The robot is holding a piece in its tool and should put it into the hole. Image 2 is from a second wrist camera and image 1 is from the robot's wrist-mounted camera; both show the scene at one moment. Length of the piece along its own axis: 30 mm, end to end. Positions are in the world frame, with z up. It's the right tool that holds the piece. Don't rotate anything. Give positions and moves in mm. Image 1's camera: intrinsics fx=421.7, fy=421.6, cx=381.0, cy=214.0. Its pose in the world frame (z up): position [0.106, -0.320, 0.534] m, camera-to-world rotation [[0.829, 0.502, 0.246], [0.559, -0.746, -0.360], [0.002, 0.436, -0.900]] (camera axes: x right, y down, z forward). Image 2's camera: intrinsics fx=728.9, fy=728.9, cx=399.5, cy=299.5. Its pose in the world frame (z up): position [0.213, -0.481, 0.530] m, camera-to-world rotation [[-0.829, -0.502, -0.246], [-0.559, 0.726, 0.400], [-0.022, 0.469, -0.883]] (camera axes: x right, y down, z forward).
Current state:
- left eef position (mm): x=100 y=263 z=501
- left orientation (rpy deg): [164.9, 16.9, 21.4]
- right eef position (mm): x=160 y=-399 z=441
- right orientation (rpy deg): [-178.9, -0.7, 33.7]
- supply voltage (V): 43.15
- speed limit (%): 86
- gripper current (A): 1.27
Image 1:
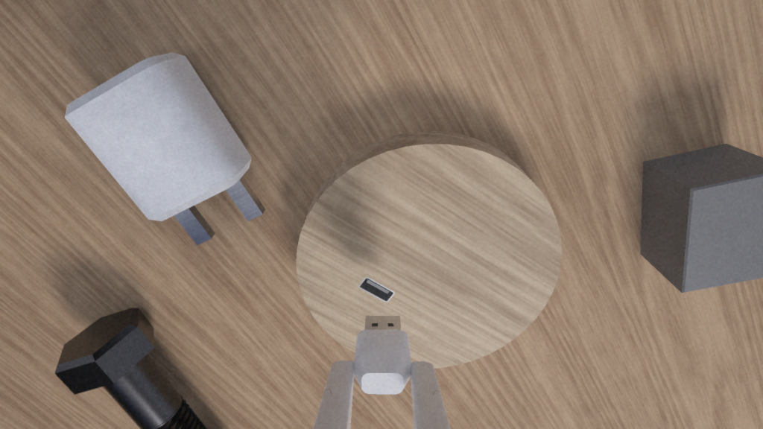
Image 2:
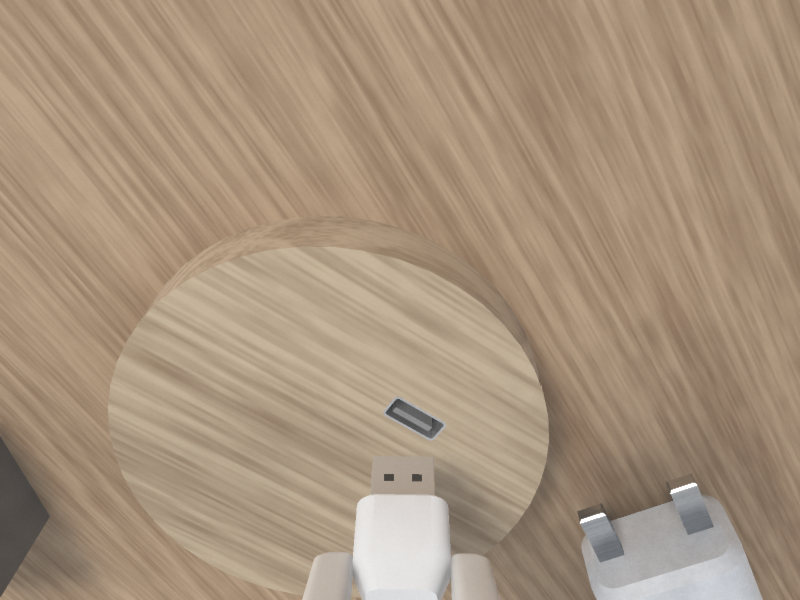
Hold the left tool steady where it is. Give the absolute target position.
x=100 y=263 z=501
